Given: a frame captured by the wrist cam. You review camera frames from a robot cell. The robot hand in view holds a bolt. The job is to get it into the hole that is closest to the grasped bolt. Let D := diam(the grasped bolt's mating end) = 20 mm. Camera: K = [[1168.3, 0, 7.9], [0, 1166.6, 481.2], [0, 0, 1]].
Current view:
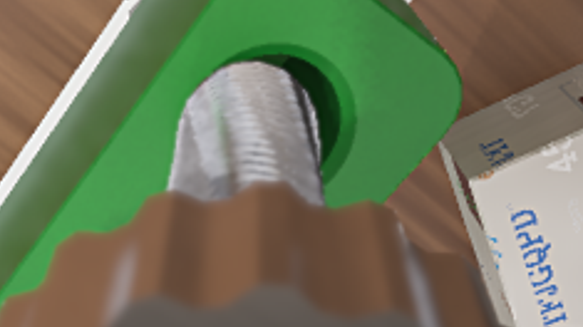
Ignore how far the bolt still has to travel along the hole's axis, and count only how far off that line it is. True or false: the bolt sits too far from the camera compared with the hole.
False
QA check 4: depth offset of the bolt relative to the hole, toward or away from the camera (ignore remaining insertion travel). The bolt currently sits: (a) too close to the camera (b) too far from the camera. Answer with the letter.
a
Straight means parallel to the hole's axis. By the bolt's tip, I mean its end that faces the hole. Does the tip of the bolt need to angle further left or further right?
Further left
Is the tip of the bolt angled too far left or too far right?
Too far right
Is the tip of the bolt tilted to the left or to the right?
The tip is tilted to the right.
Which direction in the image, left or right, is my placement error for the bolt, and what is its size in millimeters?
Left, 3.2 mm
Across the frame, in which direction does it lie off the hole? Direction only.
left
